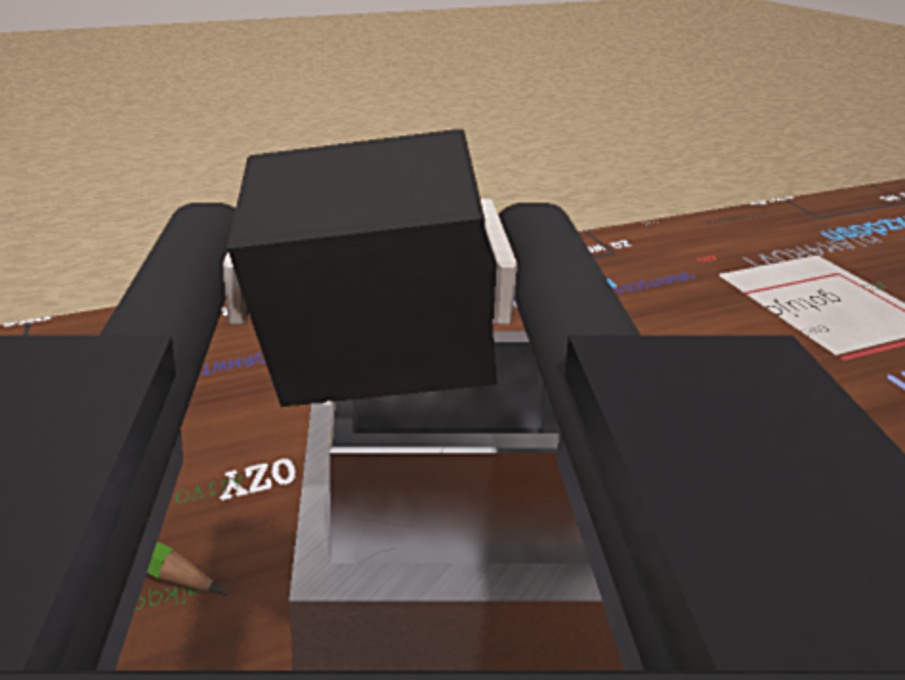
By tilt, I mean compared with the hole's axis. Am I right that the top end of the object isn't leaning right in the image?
Yes
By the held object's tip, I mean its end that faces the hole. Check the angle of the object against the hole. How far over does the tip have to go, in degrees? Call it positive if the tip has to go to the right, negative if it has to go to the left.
-6.6°
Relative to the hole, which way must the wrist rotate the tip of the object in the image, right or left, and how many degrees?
Left, 6.6 degrees
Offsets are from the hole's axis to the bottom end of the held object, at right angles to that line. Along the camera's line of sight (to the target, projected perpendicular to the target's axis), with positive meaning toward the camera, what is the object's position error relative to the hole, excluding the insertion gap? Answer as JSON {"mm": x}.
{"mm": 1}
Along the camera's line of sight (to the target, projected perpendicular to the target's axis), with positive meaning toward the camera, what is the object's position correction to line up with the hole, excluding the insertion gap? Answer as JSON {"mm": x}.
{"mm": -1}
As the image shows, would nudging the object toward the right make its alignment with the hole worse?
No
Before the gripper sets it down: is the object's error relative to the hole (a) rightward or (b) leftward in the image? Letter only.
b
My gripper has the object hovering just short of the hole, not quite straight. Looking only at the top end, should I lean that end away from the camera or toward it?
Away from the camera.
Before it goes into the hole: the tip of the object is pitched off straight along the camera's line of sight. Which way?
Away from the lens
